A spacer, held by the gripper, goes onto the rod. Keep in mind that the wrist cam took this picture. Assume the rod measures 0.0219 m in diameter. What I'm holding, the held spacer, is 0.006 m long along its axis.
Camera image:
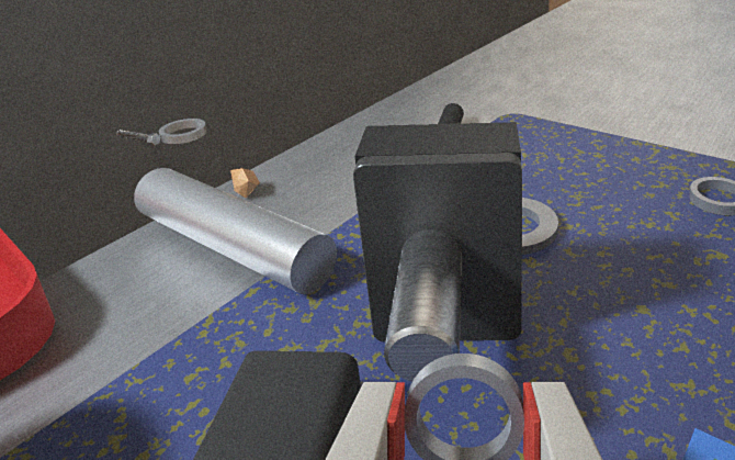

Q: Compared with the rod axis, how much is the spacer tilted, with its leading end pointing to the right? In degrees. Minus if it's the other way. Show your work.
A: Leading end at (464, 406)
10 mm back along its center line: (462, 432)
If it were straight, that would be at (464, 441)
The difference has a component of 2.2 px to the left
At about 4.12 px/mm, that's 2.2 / 4.12 = 0.5 mm
Its tail end leans asin(0.5 / 10) = 3° that way, so its leading end points to the right
=> +3
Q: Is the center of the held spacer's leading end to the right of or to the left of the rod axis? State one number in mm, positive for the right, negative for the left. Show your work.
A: Leading end at (464, 406), rod at (421, 358)
Gap along the axis ≈ 17.9 mm
Pushed straight on, it lands at (465, 354)
Its miss has a component of 43.9 px to the right
Scale that way ≈ 3.49 px/mm
Offset = 43.9 / 3.49 = 12.6 mm
=> +12.6
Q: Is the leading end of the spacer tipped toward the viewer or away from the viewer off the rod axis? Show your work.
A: If it were straight, the spacer would be seen about 49° from end-on
It's seen about 35° from end-on
Its tail end leans 49 - 35 = 14° toward the viewer, so its leading end points away from the viewer
=> Away
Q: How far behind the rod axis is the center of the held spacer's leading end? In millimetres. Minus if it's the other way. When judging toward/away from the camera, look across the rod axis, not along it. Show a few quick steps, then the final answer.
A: Leading end at (464, 406), rod at (421, 358)
Gap along the axis ≈ 17.9 mm
Pushed straight on, it lands at (465, 354)
Its miss has a component of 7.2 px toward the viewer
Scale that way ≈ 2.63 px/mm
Offset = 7.2 / 2.63 = 2.7 mm
=> -2.7
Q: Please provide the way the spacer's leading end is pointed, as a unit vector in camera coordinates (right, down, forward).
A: [0.05, -0.16, 0.99]
